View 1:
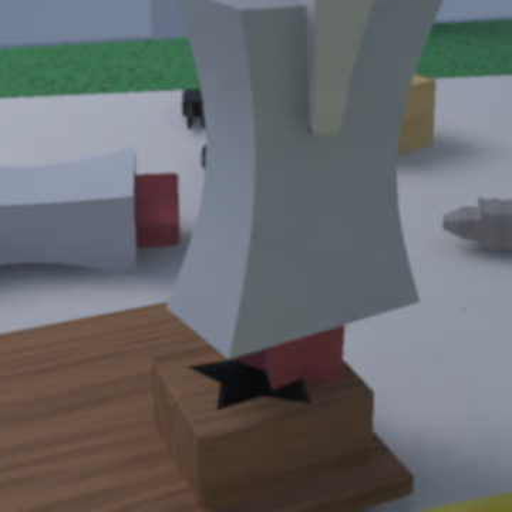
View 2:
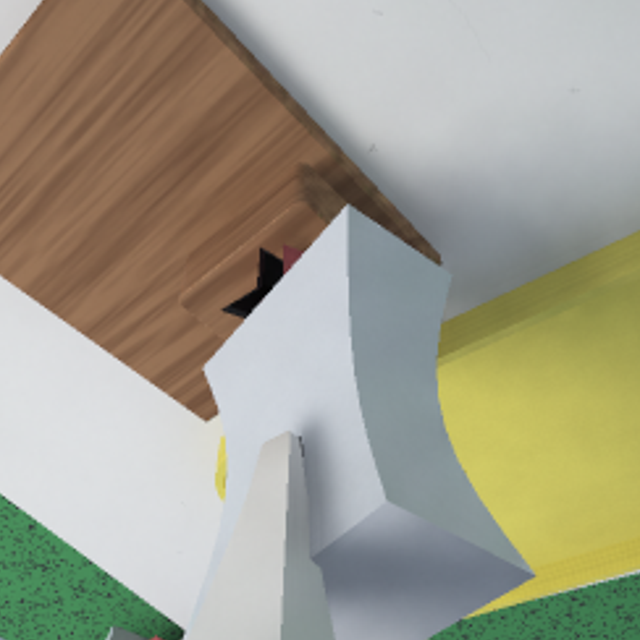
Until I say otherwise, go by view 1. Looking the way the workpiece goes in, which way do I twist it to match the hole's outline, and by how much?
Clockwise, 10°
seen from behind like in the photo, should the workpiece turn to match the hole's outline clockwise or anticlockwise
clockwise
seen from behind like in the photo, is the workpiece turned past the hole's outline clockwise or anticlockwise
anticlockwise
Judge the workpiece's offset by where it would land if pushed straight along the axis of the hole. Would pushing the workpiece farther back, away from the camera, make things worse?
Yes
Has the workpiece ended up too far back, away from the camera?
Yes
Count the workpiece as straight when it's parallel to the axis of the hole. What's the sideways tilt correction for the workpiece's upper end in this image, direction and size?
Left, 2°
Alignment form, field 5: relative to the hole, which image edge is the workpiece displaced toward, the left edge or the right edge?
Right edge
